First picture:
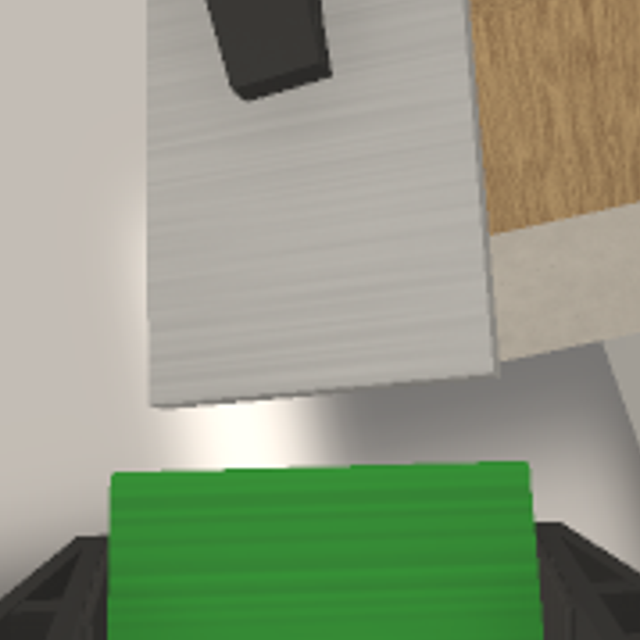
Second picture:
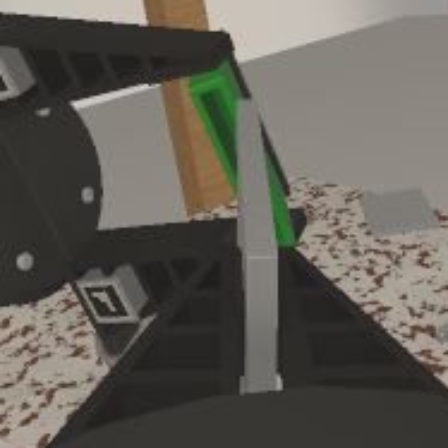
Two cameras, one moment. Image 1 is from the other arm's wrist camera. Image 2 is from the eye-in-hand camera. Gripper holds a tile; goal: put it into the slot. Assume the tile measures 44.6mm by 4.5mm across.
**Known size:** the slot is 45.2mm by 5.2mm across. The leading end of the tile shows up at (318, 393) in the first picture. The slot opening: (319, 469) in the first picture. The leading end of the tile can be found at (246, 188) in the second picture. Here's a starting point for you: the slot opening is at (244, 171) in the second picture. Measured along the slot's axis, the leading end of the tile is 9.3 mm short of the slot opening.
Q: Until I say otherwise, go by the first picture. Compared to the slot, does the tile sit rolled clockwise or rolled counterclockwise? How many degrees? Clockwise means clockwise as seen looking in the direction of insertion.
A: clockwise, 22 degrees
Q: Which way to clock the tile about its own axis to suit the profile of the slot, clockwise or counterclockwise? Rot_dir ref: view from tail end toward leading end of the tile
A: counterclockwise
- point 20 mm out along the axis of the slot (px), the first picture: (314, 308)
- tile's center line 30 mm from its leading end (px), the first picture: (308, 163)
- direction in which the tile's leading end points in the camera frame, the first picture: [0.04, 0.97, -0.25]
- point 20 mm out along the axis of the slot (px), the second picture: (248, 209)
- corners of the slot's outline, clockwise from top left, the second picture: (198, 94), (218, 86), (286, 241), (267, 249)
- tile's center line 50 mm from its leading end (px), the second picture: (256, 319)
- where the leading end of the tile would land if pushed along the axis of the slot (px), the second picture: (244, 171)
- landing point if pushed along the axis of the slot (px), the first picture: (320, 469)
